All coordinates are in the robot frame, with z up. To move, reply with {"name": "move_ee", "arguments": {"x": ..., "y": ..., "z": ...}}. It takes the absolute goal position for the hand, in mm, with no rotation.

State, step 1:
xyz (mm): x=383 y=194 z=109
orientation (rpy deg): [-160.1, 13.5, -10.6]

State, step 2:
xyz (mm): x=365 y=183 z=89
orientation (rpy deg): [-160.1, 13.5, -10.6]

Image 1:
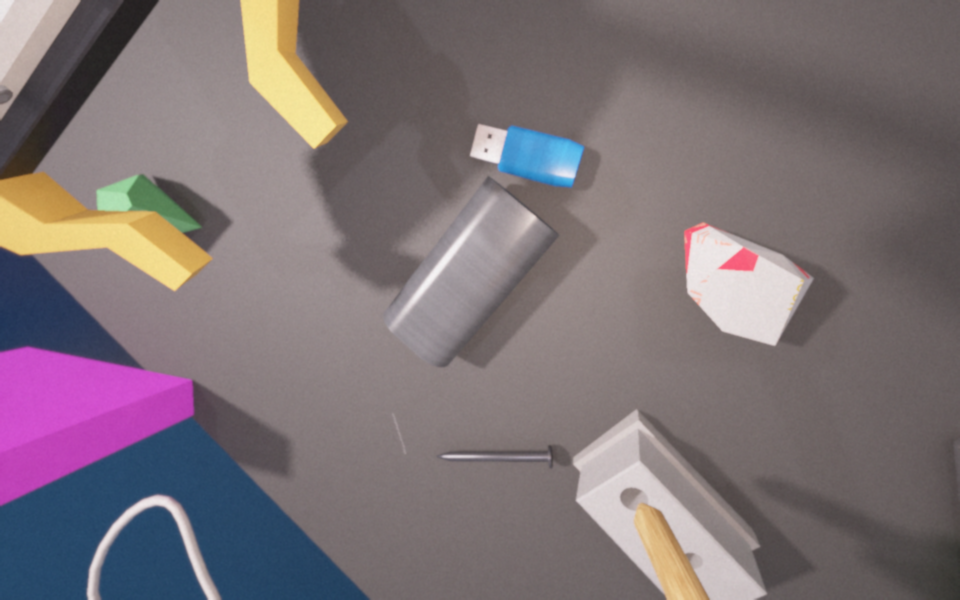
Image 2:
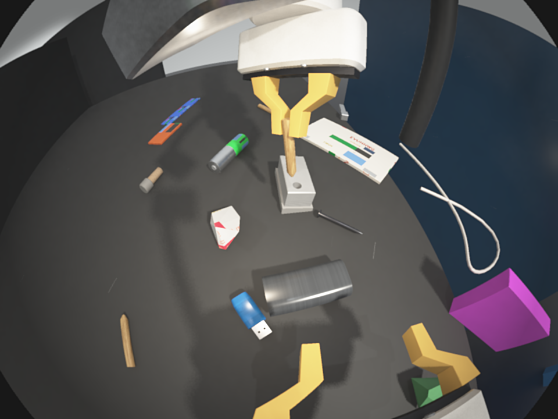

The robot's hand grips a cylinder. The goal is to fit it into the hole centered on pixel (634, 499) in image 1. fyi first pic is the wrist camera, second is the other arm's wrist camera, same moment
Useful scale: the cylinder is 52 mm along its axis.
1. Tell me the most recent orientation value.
[-160.1, 13.5, -10.6]

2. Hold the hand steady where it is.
{"name": "move_ee", "arguments": {"x": 365, "y": 183, "z": 89}}

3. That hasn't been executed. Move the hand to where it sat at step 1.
{"name": "move_ee", "arguments": {"x": 383, "y": 194, "z": 109}}
